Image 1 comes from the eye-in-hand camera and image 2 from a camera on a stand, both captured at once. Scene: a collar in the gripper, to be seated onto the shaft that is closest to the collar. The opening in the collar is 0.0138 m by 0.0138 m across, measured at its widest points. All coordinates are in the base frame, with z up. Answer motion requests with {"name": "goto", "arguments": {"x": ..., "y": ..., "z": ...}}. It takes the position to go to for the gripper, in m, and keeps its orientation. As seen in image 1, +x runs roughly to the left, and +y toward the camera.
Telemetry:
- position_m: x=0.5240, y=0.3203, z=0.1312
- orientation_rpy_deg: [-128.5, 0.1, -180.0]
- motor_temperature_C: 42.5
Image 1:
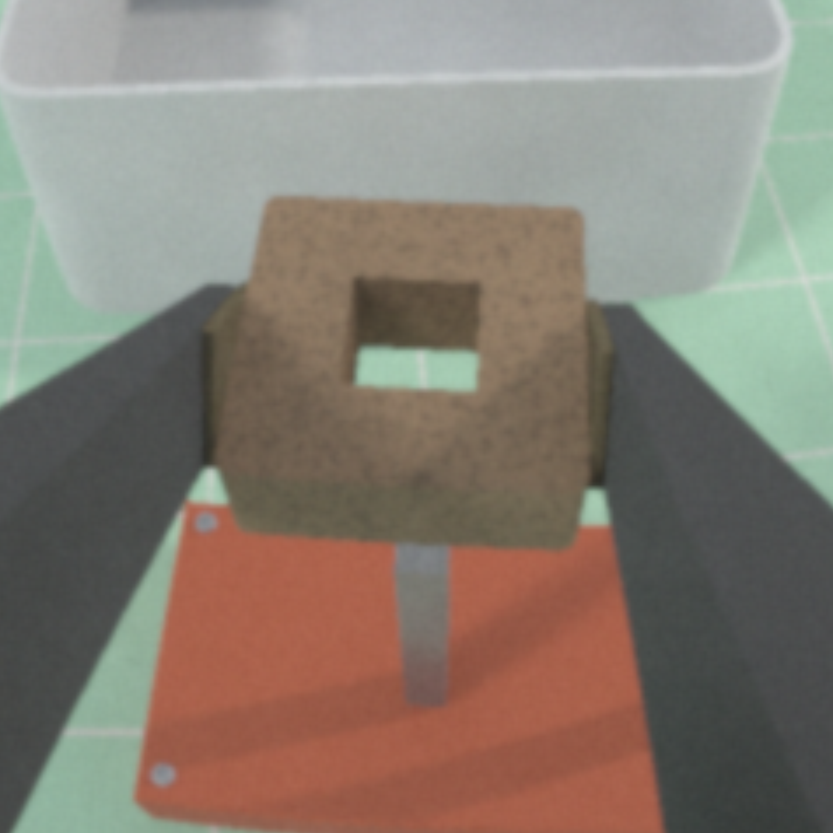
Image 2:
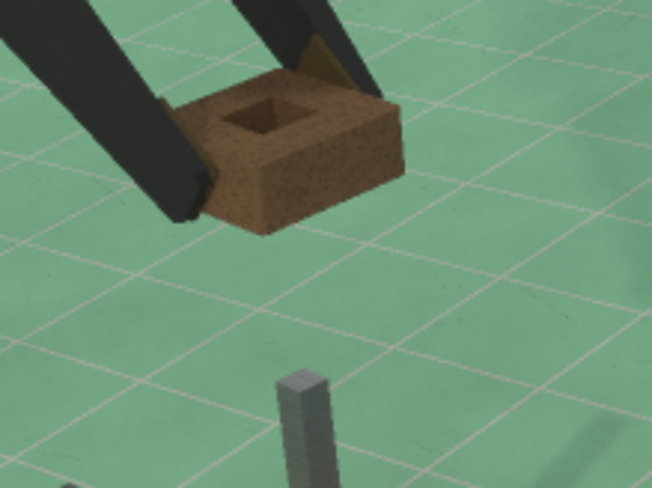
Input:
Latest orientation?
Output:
[-128.5, 0.1, -180.0]

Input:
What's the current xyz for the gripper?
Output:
x=0.5240, y=0.3203, z=0.1312

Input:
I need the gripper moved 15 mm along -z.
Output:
{"name": "goto", "arguments": {"x": 0.5240, "y": 0.3203, "z": 0.1162}}
